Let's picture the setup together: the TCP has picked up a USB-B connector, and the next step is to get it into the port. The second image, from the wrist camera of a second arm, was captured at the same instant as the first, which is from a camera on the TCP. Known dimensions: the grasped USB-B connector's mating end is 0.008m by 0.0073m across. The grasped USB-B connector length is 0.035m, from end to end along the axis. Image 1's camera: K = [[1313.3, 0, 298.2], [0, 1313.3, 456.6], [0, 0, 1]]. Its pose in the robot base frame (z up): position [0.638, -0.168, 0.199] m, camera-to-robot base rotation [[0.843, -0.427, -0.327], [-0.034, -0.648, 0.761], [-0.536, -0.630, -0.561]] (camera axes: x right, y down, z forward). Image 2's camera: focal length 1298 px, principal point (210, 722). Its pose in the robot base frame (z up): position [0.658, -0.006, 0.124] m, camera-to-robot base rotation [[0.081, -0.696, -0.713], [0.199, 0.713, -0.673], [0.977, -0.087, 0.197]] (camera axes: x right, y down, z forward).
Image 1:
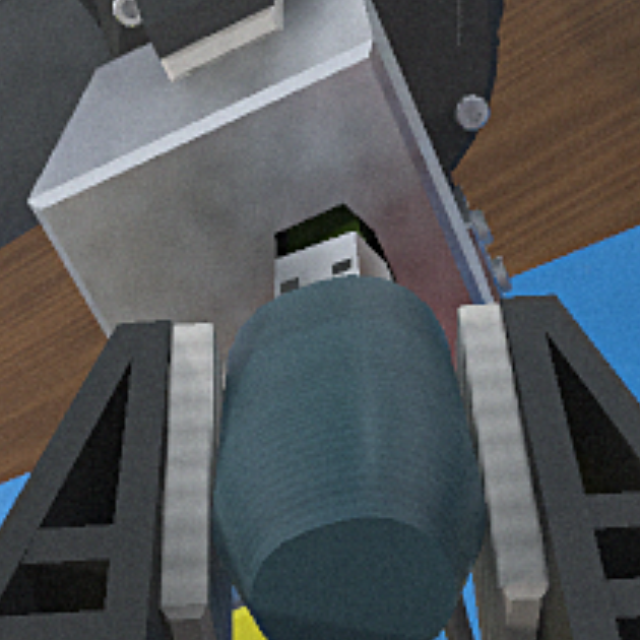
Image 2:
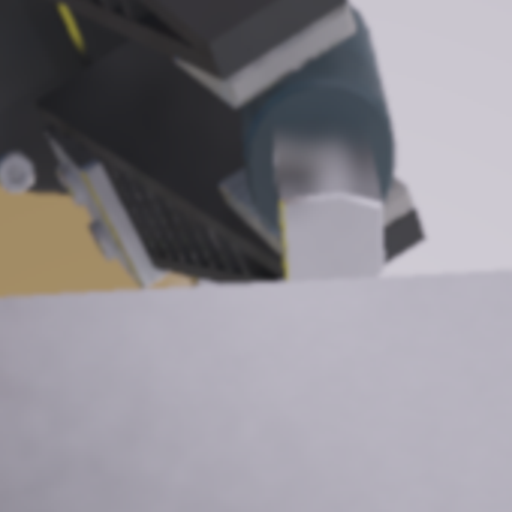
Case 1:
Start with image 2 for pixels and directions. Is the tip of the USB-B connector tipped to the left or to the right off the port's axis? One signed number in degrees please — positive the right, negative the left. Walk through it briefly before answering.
Tip at (333, 246)
20 mm back along its center line: (313, 120)
If it were straight, that would be at (314, 118)
The difference has a component of 0.8 px to the left
At about 12.1 px/mm, that's 0.8 / 12.1 = 0.1 mm
Its tail end leans asin(0.1 / 20) = 0° that way
Final answer: 0
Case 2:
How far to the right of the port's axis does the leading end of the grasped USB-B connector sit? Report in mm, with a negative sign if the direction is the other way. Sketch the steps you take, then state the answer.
Tip at (333, 246), port at (292, 411)
Gap along the axis ≈ 17.1 mm
Pushed straight in, it lands at (355, 387)
Its miss has a component of 65.4 px to the right
Scale that way ≈ 15.31 px/mm
Offset = 65.4 / 15.31 = 4.3 mm
Final answer: 4.3
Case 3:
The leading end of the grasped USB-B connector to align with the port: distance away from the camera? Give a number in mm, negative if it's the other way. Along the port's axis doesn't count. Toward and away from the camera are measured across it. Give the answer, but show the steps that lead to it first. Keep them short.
Image 2: tip at (333, 246), port at (292, 411)
Image 1: tip at (333, 291), port at (329, 261)
Let g be the gap along the axis, d the offset away from image 2's camera, and s the offset to the right in image 2
s ≈ 4.3 mm
In image 2 it looks 11.3 mm out along the axis: 0.6 g - 0.8 d + 0.03 s = 11.3
In image 1 it looks 0.1 mm across the axis (right is positive): -0.97 d - 0.22 s = 0.1
Solving: g = 17.2 mm, d = -1.1 mm
Final answer: 1.1
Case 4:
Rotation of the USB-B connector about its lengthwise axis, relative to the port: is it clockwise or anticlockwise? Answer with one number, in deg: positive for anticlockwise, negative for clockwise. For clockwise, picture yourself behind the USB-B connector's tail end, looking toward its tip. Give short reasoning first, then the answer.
Across its tip, its midline runs from (284, 252) to (383, 241)
Matched to the port, that would run from (284, 249) to (383, 244)
So it's rolled about 4° clockwise
Final answer: -4
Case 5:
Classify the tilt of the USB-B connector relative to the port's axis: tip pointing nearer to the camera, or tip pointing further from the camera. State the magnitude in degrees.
0 deg
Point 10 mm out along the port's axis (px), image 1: (333, 310)
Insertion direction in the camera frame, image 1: [-0.01, -0.49, 0.87]
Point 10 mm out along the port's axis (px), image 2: (283, 324)
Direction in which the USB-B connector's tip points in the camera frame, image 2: [0.02, 0.76, -0.64]
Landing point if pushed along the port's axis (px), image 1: (326, 208)
